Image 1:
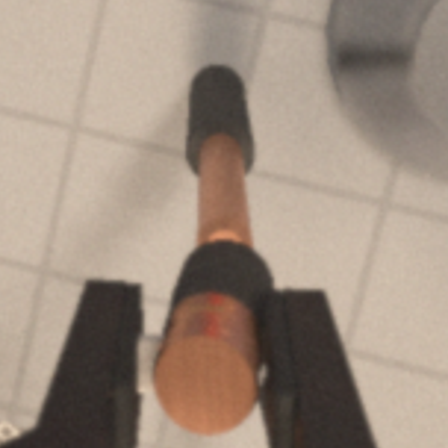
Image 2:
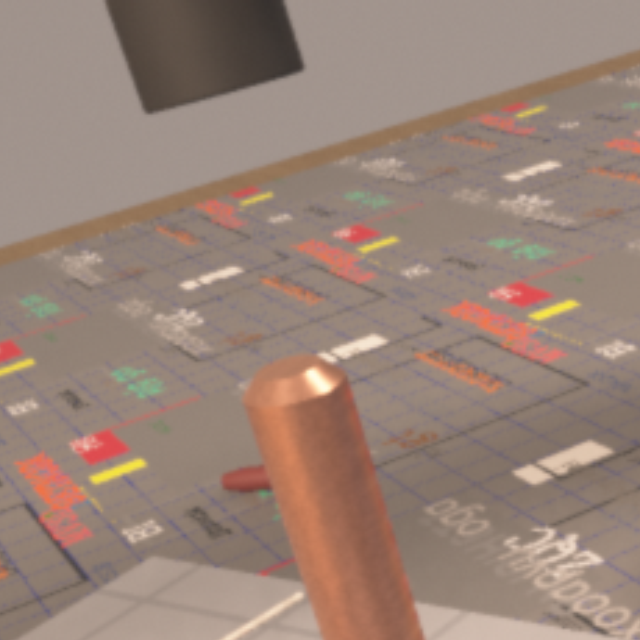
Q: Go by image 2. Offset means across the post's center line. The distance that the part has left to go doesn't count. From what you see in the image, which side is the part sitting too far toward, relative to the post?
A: The right
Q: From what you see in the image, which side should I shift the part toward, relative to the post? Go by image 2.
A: The left
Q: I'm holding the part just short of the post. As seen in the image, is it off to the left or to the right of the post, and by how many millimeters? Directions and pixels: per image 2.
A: To the right, 2 mm
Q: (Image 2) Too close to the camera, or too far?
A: Too far.
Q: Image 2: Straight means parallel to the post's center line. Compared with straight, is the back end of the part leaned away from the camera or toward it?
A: Away from the camera
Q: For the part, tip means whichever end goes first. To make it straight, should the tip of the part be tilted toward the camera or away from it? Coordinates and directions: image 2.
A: The tip should be tilted 6.9° away from the camera.
